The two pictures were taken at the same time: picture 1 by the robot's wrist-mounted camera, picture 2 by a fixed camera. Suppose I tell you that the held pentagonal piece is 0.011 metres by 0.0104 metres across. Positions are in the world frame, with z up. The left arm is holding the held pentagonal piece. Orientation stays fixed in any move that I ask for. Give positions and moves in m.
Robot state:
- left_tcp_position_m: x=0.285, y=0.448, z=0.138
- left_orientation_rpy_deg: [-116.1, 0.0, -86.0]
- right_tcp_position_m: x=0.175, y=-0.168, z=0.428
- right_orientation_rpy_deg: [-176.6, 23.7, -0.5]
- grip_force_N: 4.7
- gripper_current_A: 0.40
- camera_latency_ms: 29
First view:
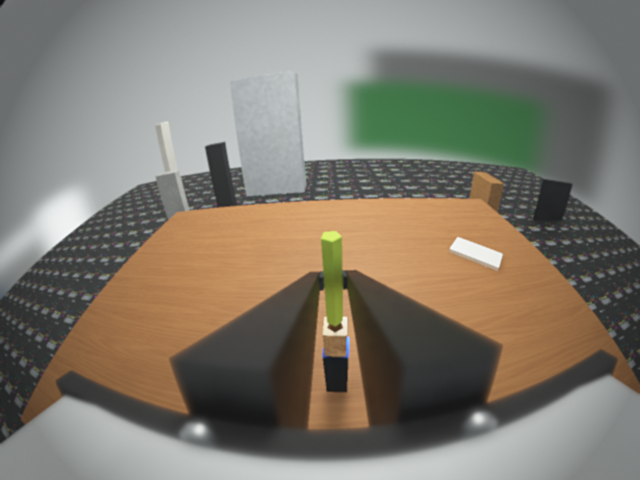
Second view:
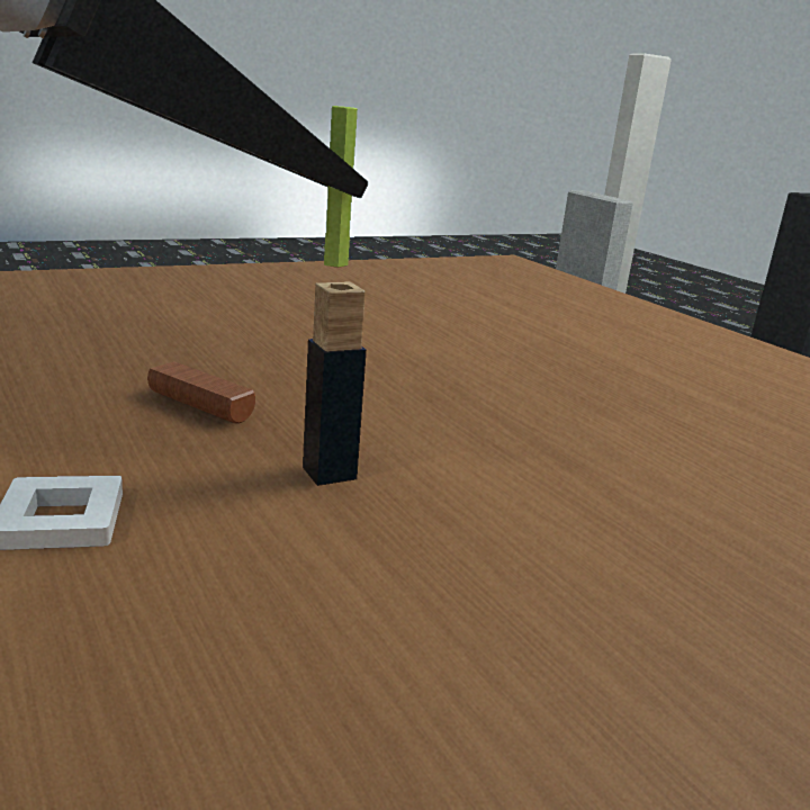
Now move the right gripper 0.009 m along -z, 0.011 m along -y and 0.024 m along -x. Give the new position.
x=0.151, y=-0.179, z=0.419
